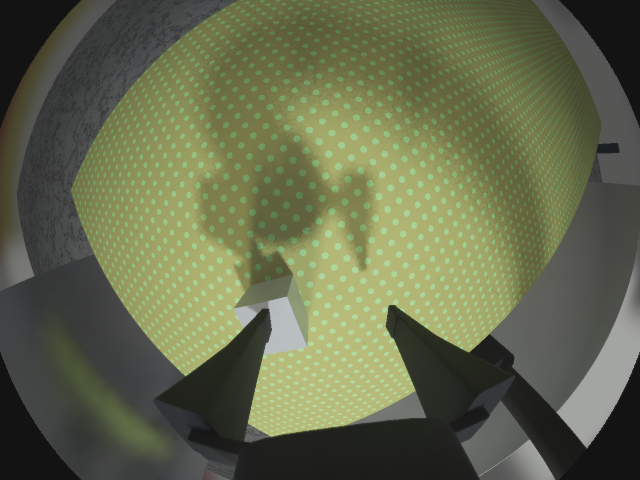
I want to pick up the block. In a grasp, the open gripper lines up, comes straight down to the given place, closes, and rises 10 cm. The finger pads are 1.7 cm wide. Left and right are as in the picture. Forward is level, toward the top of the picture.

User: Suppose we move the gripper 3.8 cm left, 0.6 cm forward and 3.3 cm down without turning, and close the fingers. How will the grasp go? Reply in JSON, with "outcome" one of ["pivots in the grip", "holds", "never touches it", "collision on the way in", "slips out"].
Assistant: {"outcome": "holds"}

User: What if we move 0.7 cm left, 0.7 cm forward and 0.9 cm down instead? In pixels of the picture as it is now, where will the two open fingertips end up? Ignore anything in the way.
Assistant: (262, 306) and (375, 304)

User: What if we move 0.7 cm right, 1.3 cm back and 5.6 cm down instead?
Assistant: (289, 301) and (375, 299)

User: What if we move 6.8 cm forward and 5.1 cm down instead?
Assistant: (277, 220) and (374, 219)

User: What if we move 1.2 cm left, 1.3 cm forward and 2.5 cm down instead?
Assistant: (261, 290) and (366, 288)
